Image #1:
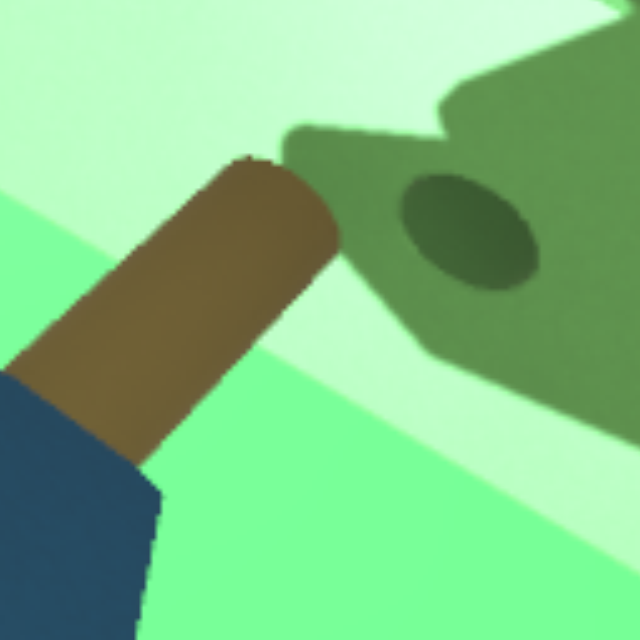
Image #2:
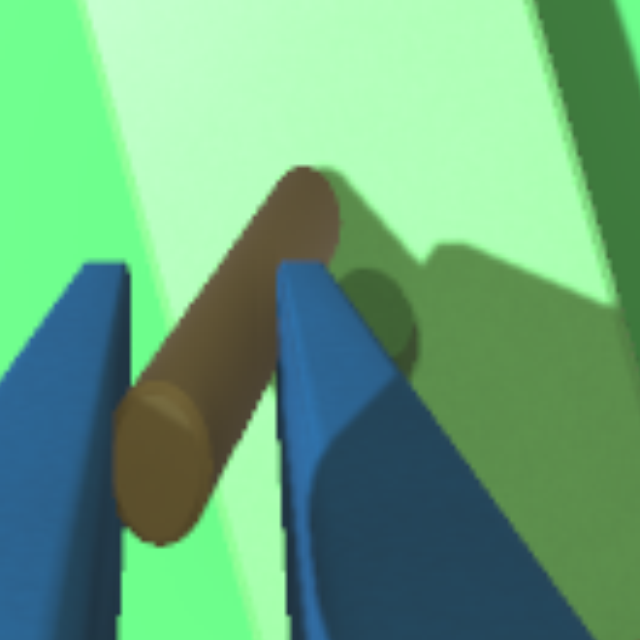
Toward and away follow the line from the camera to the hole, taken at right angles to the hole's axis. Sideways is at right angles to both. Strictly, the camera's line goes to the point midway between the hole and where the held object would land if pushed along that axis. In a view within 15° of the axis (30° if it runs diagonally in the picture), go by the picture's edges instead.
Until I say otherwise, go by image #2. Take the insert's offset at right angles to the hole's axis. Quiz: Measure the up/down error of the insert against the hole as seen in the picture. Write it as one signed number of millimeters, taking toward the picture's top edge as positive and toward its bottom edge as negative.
+8.9 mm
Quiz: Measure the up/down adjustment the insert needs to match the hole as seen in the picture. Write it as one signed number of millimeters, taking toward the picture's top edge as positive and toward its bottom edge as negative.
-8.9 mm
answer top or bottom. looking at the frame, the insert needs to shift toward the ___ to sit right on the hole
bottom
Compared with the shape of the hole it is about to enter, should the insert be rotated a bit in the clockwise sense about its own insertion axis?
No
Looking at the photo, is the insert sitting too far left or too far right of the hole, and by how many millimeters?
Too far left, 5.2 mm
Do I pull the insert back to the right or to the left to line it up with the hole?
right
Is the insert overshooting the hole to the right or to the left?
left
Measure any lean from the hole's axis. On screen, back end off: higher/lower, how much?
Lower, 6°
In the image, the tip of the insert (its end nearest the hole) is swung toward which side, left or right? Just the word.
right
